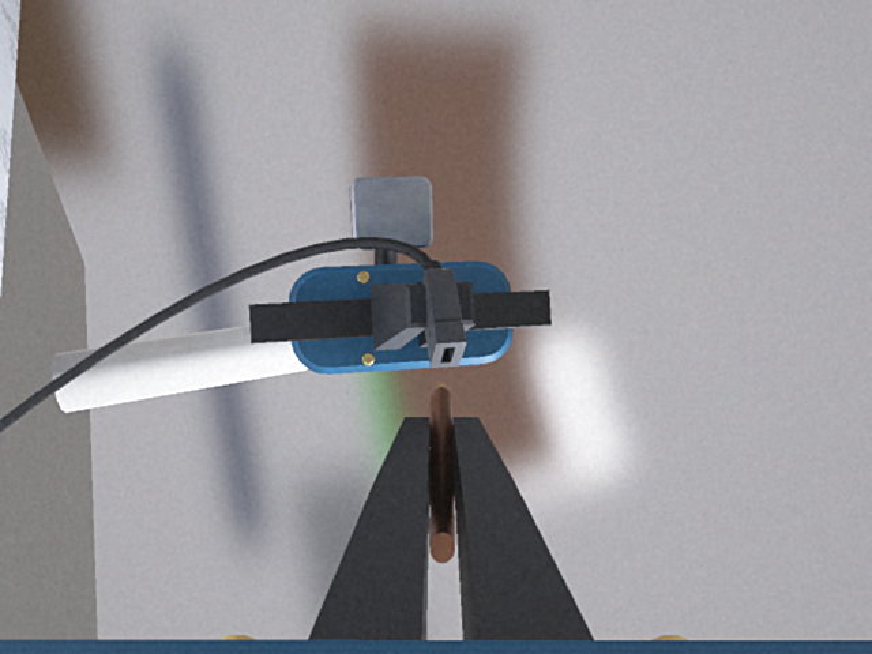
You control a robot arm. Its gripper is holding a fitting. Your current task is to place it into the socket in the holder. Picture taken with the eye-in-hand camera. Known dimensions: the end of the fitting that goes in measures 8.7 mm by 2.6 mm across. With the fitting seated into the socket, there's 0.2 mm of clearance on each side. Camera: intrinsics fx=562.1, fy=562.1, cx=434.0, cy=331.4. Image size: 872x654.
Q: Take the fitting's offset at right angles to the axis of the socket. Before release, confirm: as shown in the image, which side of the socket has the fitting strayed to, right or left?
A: Left

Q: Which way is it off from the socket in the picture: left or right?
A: Left

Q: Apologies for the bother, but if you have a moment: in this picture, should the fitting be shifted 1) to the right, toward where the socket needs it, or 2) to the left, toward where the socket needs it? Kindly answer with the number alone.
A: 1

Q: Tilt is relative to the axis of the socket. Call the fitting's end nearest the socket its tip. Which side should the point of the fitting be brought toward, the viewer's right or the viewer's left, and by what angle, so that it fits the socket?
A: The viewer's left, 6°

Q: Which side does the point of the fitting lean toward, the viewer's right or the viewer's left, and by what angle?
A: The viewer's right, 6°

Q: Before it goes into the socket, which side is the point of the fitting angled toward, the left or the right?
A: It's angled toward the right.

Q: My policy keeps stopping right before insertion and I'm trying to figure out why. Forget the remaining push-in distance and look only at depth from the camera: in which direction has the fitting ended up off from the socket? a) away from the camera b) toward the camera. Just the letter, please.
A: b

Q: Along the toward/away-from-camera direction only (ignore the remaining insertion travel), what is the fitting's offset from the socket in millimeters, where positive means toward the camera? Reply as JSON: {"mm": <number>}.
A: {"mm": 5.1}

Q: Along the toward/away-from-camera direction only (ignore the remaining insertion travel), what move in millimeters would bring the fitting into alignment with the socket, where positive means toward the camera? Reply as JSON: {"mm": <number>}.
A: {"mm": -5.1}

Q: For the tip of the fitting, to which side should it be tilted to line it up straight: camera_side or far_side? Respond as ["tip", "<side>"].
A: ["tip", "camera_side"]
